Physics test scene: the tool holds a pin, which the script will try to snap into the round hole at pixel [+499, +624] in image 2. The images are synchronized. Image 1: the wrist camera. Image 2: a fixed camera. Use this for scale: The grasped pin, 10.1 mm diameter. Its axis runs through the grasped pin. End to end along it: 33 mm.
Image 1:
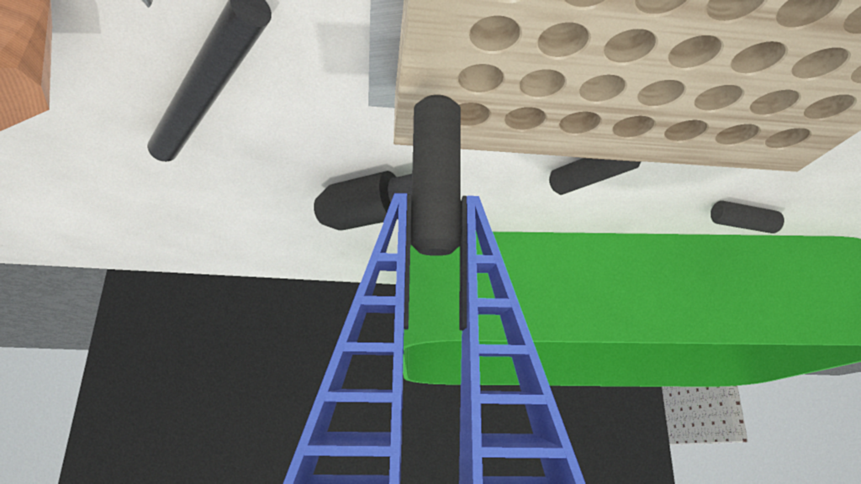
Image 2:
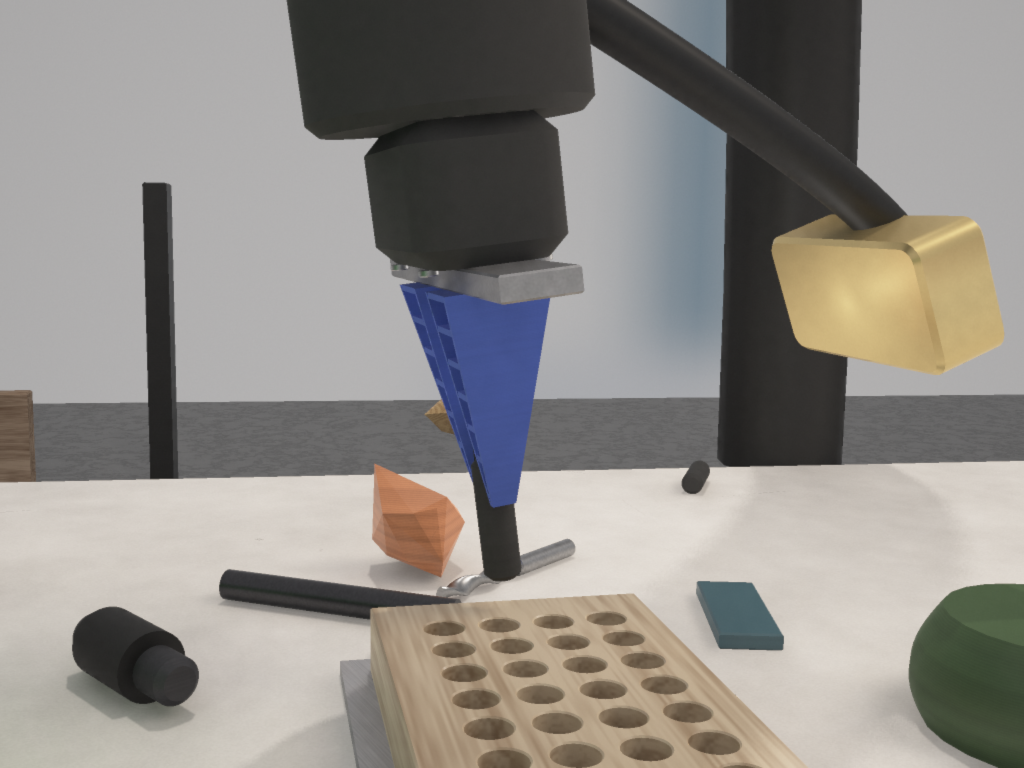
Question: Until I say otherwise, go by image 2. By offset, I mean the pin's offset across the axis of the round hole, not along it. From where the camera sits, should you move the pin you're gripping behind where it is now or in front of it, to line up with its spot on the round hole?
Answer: In front

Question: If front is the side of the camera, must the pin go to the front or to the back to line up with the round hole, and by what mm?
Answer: To the front, 10.8 mm.

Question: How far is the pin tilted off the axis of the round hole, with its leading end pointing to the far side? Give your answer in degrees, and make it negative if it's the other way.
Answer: 2
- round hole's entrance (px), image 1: (480, 79)
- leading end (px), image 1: (437, 102)
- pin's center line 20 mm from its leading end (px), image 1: (436, 190)
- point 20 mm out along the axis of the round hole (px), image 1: (482, 156)
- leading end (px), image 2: (503, 576)
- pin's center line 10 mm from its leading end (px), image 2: (499, 541)
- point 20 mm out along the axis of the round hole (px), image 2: (500, 549)
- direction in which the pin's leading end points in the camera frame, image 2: [0.11, 0.98, 0.18]
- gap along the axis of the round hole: 9.2 mm
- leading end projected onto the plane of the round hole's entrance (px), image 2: (502, 610)
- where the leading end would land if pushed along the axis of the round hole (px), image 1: (437, 67)
